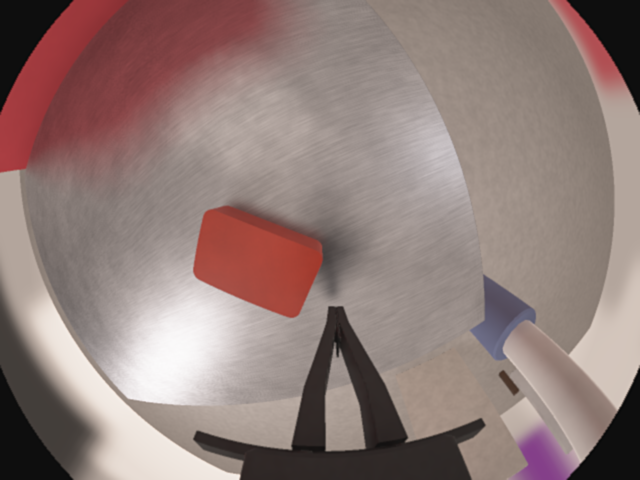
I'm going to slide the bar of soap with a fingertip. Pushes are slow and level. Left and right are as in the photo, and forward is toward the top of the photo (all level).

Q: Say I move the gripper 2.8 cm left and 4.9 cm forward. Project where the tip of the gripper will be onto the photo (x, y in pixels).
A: [297, 258]

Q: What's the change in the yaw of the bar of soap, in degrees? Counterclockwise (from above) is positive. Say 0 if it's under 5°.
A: 23
